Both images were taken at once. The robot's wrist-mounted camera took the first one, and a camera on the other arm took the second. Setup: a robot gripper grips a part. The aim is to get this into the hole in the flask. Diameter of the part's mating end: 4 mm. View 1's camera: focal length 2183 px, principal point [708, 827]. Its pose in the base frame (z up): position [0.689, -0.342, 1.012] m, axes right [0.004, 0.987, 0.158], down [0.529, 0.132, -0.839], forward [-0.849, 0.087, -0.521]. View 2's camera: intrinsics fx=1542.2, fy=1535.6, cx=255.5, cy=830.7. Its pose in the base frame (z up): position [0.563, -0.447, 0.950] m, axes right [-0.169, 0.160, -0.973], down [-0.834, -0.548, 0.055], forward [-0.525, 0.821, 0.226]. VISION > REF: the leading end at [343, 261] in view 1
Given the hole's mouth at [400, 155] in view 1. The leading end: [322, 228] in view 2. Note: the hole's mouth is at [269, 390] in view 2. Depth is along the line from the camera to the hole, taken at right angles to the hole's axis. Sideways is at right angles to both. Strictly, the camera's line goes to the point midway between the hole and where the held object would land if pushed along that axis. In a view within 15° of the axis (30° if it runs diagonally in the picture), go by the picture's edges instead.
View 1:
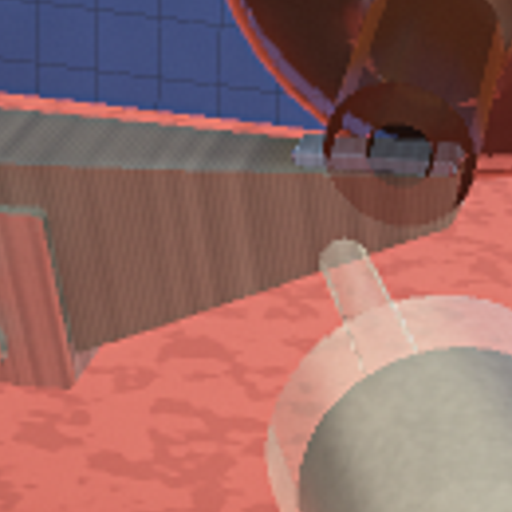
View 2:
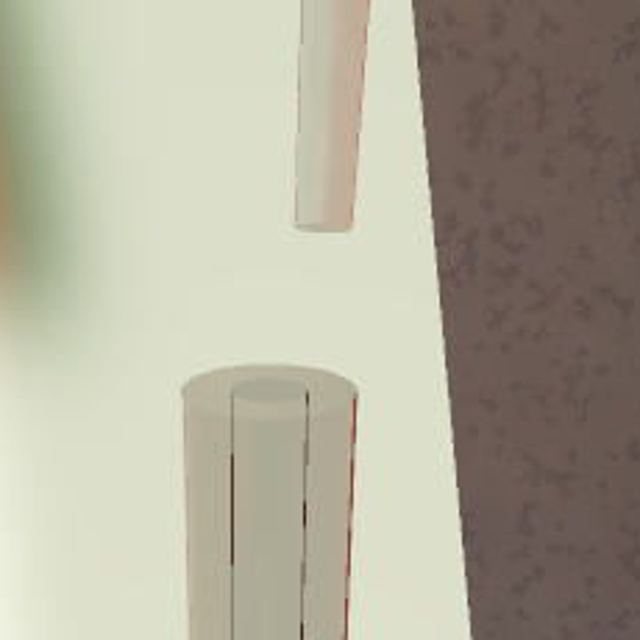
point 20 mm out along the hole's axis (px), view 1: [358, 296]
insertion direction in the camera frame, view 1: [0.02, -0.67, 0.74]
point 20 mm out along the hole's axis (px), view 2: [272, 17]
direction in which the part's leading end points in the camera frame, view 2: [-0.05, 0.97, 0.22]
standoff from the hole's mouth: 9.9 mm
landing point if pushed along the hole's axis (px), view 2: [318, 405]
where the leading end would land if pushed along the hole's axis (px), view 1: [364, 193]
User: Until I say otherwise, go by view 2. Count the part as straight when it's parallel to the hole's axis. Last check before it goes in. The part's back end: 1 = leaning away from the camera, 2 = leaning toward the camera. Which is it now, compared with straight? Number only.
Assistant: 1
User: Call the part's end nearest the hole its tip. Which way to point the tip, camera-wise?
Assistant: Away from the camera.
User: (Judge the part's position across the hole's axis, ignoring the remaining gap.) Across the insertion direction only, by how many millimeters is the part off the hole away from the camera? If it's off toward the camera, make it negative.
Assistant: -2.7 mm
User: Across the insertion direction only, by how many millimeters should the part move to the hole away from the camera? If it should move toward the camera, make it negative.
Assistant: +2.7 mm
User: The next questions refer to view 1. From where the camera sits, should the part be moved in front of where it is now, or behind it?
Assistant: in front
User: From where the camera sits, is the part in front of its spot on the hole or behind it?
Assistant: behind
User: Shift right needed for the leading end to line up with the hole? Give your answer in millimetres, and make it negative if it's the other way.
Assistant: 1.5
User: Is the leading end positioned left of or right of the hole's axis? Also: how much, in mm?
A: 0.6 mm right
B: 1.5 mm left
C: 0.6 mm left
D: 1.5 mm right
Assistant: B
